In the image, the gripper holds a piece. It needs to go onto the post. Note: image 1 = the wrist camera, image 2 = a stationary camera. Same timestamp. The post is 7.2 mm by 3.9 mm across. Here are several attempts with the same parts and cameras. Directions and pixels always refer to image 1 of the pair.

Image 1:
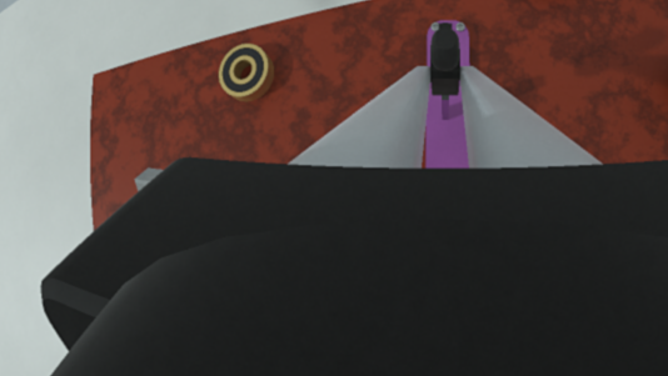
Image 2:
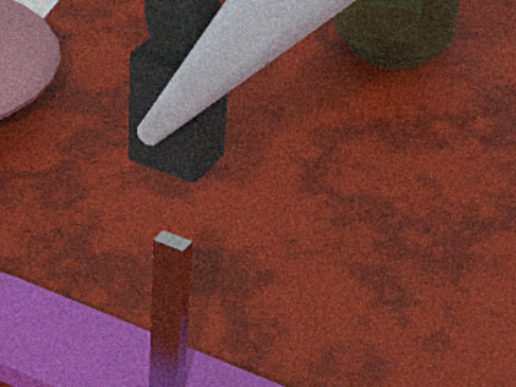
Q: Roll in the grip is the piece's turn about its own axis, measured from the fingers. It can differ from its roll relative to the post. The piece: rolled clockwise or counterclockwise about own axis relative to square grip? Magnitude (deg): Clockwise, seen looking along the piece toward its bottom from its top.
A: 0 deg
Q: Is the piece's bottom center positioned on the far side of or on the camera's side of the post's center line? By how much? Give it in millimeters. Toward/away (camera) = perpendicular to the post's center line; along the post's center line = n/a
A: 0.0 mm
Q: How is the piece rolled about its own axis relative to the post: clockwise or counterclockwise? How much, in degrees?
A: 0 deg
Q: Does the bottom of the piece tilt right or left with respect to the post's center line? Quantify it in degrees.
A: 0 deg
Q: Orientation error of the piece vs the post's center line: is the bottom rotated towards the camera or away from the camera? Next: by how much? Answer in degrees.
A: 0 deg
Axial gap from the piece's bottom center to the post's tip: 21.3 mm

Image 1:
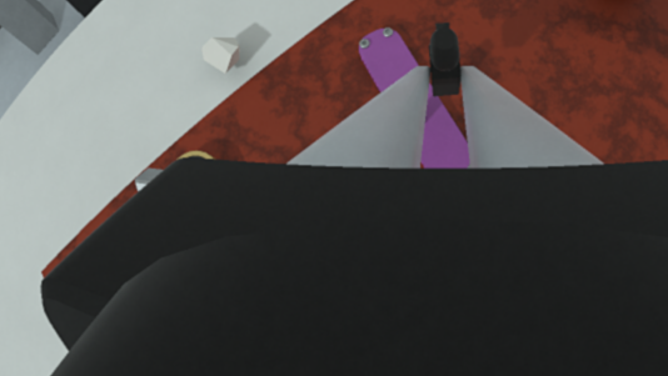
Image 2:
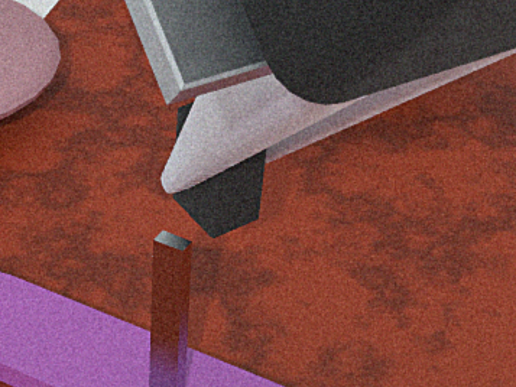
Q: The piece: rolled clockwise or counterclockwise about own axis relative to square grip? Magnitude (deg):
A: Counterclockwise, 5 deg
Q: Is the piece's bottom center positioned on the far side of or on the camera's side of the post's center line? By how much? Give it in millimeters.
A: Far side, 3.4 mm
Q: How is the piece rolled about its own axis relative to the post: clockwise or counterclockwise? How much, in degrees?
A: Clockwise, 26 deg
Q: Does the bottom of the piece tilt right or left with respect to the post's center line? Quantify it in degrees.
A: Right, 2 deg
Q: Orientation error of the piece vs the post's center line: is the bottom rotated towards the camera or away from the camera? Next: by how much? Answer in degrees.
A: Away, 6 deg
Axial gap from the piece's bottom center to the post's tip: 2.3 mm

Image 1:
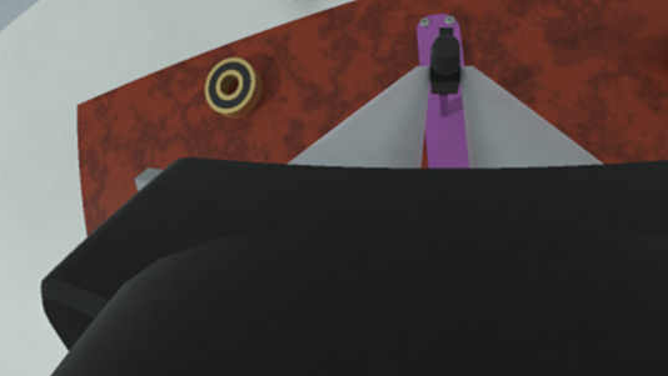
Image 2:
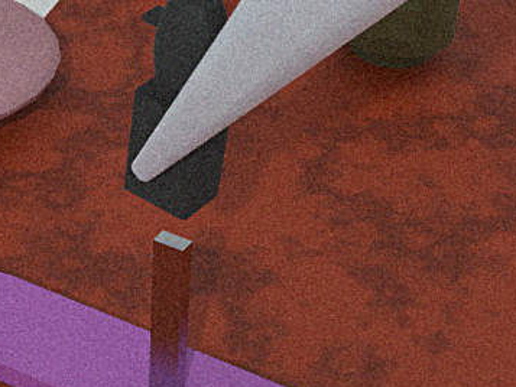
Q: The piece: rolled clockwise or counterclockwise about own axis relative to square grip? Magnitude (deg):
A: 0 deg
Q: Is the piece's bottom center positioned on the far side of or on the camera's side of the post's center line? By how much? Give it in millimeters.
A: Far side, 1.5 mm
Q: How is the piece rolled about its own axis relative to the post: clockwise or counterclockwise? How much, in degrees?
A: Clockwise, 6 deg
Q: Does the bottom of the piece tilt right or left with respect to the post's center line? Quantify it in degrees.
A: Left, 1 deg
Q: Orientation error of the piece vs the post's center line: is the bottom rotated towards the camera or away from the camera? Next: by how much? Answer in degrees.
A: Away, 5 deg
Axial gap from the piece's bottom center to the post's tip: 11.5 mm
